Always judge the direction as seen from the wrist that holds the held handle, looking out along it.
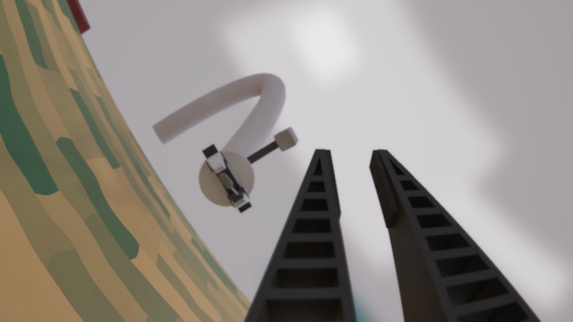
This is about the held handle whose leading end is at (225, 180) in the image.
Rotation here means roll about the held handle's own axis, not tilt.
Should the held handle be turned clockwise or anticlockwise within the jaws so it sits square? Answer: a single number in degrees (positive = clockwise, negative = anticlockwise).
-9.2

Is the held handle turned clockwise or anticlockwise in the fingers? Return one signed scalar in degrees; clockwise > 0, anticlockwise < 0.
9.2
